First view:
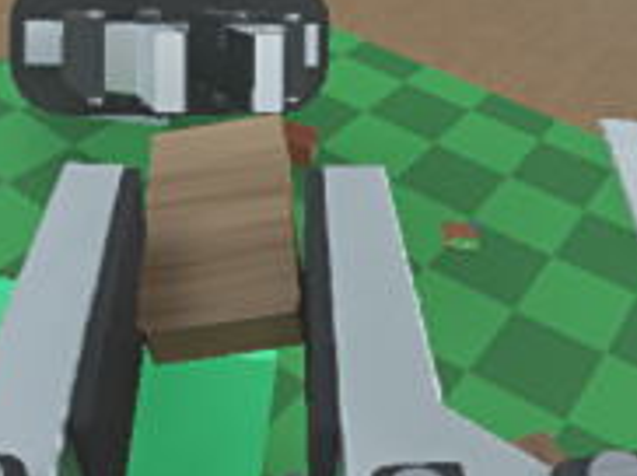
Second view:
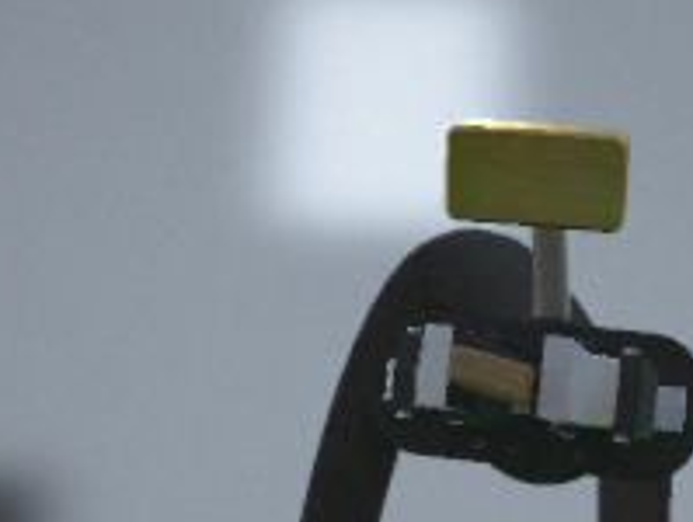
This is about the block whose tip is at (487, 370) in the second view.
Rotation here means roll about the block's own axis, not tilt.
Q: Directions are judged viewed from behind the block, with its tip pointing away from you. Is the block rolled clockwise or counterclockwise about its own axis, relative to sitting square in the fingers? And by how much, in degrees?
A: counterclockwise, 10.0 degrees
